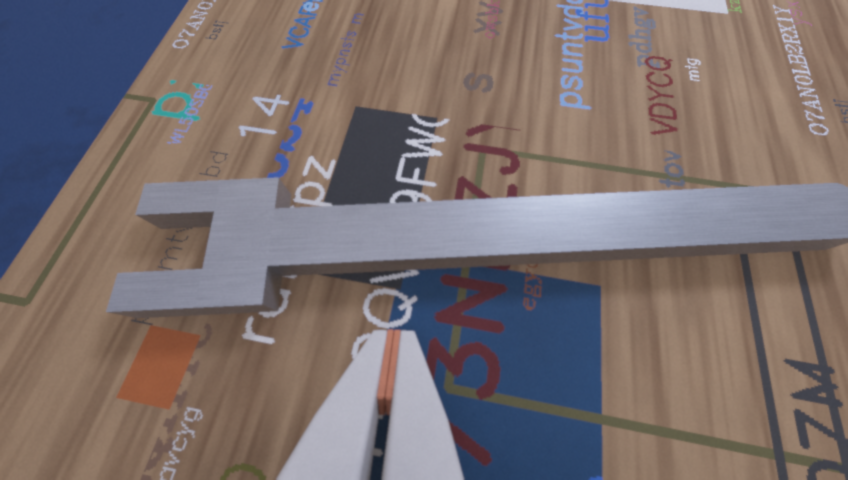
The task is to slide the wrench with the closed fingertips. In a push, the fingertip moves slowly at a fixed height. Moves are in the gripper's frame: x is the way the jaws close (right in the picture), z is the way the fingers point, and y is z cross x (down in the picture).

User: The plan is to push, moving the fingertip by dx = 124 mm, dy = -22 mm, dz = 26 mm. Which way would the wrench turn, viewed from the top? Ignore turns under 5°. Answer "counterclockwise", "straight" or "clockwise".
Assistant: straight
